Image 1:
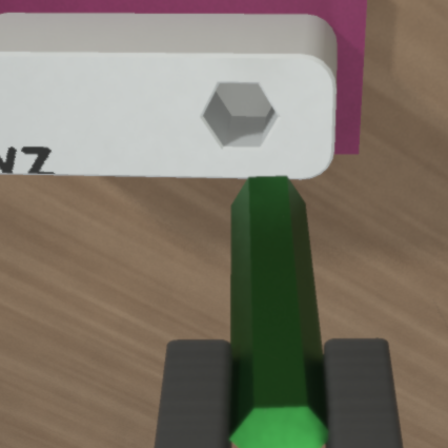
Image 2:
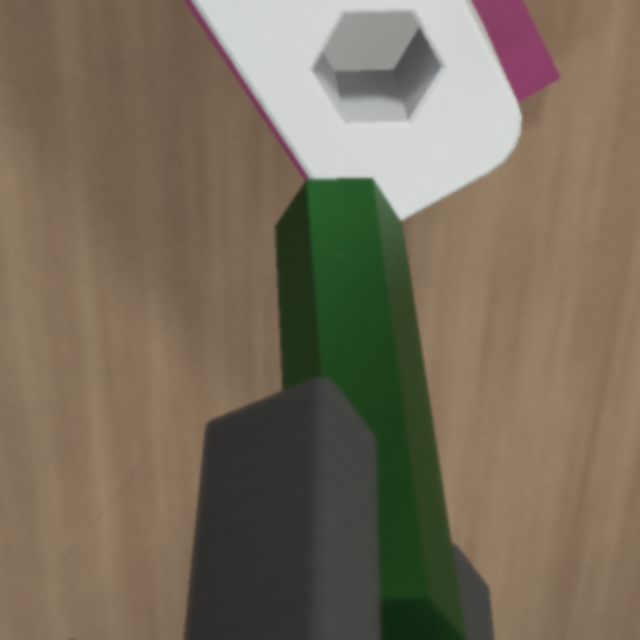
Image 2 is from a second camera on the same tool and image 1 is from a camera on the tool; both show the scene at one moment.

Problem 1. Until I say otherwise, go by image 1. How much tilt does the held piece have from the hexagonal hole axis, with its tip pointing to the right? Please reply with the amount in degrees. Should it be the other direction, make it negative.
-7
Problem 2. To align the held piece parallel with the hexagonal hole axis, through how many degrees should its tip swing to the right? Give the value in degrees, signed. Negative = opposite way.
7
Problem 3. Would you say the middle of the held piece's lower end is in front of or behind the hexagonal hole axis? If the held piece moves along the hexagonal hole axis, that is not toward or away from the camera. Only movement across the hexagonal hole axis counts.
Behind
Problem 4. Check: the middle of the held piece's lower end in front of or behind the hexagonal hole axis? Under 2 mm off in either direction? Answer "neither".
Behind
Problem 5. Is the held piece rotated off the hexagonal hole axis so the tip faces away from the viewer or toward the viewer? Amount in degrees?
Toward, 3 deg
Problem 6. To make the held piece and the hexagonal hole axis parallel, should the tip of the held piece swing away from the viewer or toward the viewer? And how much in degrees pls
Away, 3 deg
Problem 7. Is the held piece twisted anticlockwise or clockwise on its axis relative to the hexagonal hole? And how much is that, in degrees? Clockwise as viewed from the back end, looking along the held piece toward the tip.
Clockwise, 1 deg
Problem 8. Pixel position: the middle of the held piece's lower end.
x=268, y=204
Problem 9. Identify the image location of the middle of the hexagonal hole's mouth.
x=240, y=117
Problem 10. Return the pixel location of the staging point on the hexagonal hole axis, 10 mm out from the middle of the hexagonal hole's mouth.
x=234, y=137
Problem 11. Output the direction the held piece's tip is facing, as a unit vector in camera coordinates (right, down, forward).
[-0.04, -0.70, 0.72]
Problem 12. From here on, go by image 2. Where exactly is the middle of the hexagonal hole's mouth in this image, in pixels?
x=377, y=70
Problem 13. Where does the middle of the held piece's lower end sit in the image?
x=338, y=224
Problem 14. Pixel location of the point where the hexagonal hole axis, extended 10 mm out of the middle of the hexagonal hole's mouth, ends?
x=386, y=105
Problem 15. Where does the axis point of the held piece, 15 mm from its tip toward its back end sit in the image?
x=347, y=309
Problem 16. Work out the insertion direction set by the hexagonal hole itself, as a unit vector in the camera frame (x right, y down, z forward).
[-0.09, -0.64, 0.76]
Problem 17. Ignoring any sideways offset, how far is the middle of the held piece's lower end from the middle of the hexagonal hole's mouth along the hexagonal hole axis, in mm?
16.5 mm
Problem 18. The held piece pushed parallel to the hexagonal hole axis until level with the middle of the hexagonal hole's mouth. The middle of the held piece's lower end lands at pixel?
x=328, y=160
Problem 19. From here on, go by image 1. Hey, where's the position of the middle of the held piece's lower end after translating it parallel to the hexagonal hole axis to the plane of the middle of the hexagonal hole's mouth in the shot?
x=274, y=166
